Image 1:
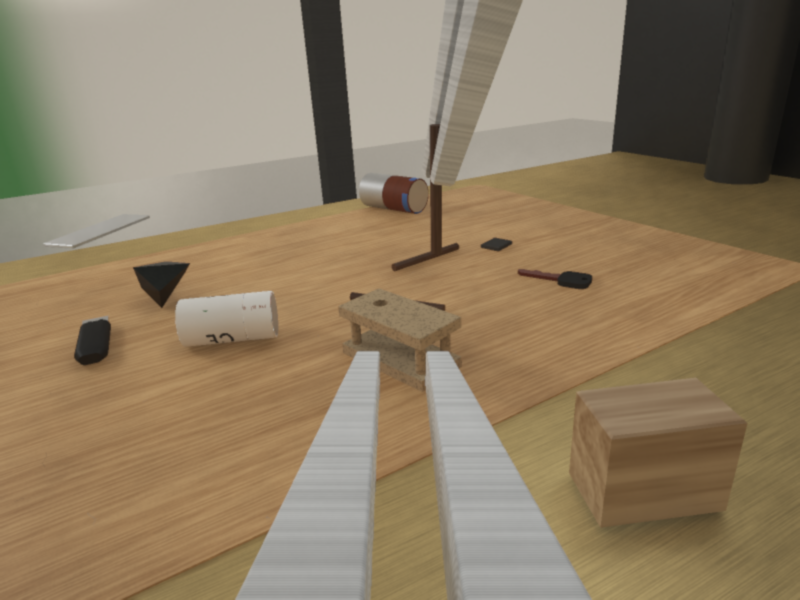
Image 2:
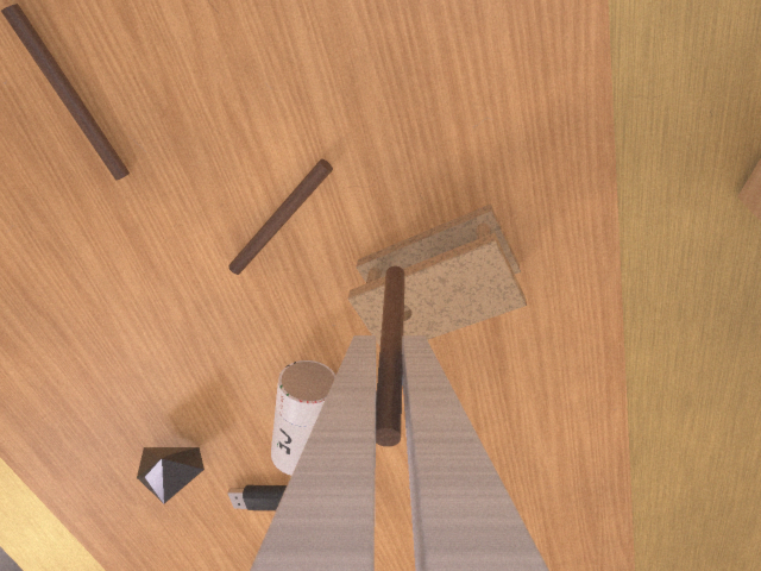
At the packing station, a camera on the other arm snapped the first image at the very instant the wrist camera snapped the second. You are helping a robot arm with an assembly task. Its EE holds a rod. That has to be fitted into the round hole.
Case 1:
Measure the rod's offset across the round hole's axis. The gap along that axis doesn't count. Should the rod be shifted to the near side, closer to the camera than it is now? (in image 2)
No
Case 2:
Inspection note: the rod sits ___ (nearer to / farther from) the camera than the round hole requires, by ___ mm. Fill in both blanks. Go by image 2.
Nearer to, 30.5 mm
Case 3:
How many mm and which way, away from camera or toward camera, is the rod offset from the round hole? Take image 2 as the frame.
30.5 mm toward the camera.
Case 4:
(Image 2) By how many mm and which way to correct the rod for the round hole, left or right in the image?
3.5 mm right
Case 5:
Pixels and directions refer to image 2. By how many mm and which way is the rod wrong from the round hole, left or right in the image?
3.5 mm left
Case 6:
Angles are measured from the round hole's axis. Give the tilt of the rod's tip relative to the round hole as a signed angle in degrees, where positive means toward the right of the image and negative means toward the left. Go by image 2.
-3°
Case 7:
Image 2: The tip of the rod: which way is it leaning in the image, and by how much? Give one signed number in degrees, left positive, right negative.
3°
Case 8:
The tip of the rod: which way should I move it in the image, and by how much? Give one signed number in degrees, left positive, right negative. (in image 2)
-3°
